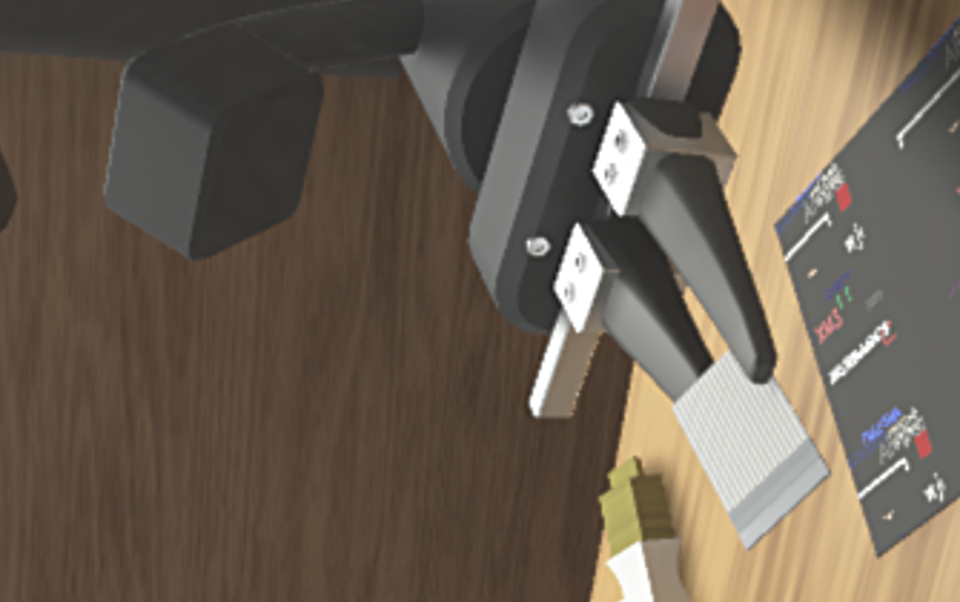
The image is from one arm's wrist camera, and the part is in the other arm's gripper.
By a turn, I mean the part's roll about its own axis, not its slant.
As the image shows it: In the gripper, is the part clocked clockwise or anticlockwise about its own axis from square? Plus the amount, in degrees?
clockwise, 27°
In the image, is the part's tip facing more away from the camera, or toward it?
toward
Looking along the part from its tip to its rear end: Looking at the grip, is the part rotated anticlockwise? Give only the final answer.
no
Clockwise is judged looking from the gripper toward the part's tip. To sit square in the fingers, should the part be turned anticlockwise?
no
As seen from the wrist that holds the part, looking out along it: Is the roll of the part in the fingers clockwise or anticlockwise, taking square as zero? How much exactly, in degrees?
anticlockwise, 27°
